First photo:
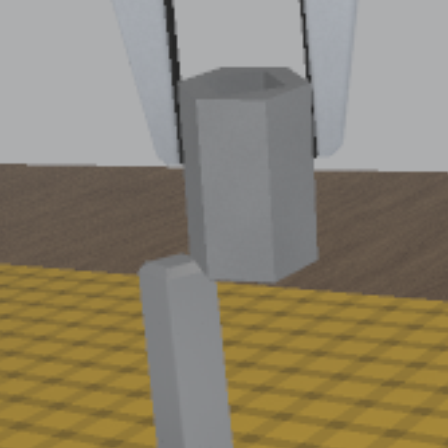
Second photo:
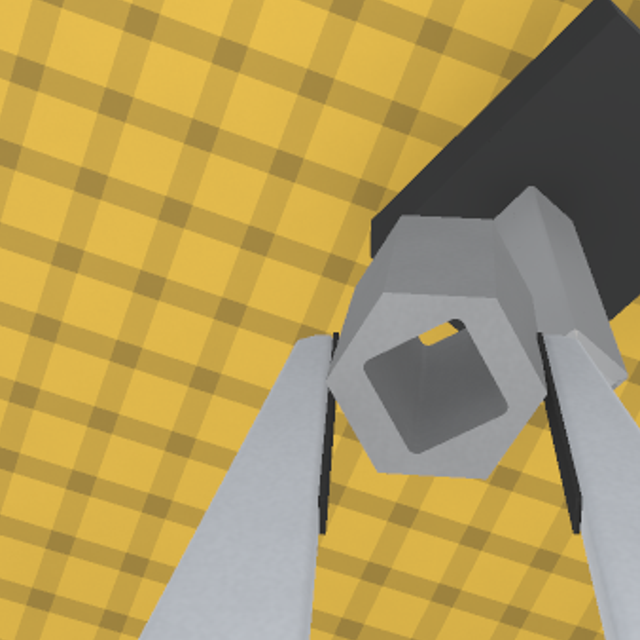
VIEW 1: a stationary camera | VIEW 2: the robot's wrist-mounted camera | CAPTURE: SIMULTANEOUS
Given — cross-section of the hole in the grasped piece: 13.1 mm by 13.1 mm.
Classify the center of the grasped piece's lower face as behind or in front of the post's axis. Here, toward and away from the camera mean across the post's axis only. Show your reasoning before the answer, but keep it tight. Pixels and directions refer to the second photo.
The second photo: leading end at (443, 291), post at (575, 384)
The first photo: leading end at (252, 258), post at (175, 260)
Let g be the gap along the axis, d the offset away from the second photo's camera, and s the offset to the right in the second photo
s ≈ -16.8 mm
In the second photo it looks -17.7 mm out along the axis: 0.54 g + 0.84 d + 0.07 s = -17.7
In the first photo it looks -1.1 mm out along the axis: 0.97 g + 0.24 d + 0.01 s = -1.1
Solving: g = 4.6 mm, d = -22.7 mm
Answer: In front
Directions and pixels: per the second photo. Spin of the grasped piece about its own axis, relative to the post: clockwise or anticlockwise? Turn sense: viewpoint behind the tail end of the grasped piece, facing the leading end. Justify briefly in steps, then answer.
Across its leading end, its midline runs from (376, 324) to (512, 257)
Matched to the post, that would run from (390, 342) to (497, 238)
So it's rolled about 18° clockwise
Answer: Clockwise
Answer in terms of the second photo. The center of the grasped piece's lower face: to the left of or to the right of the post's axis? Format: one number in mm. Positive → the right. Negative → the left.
-16.8
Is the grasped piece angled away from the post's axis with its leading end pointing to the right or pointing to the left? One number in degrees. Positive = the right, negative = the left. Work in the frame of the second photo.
2
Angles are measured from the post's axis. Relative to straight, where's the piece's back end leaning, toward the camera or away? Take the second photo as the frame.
It's leaning toward the camera.
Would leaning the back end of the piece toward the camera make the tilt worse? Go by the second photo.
Yes
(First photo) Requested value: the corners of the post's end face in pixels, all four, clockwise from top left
(142, 261), (182, 252), (208, 258), (168, 269)
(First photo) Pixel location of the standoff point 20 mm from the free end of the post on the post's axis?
(165, 170)
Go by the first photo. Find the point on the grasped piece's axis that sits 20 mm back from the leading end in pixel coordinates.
(247, 163)
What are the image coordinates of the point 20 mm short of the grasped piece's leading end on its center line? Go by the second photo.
(439, 338)
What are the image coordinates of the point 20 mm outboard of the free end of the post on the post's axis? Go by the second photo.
(596, 460)
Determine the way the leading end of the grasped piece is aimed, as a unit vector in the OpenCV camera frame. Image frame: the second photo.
[0.07, -0.23, 0.97]
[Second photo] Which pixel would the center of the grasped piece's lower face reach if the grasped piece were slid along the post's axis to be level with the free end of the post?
(442, 277)
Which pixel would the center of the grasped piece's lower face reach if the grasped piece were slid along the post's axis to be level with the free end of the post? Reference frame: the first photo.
(255, 280)
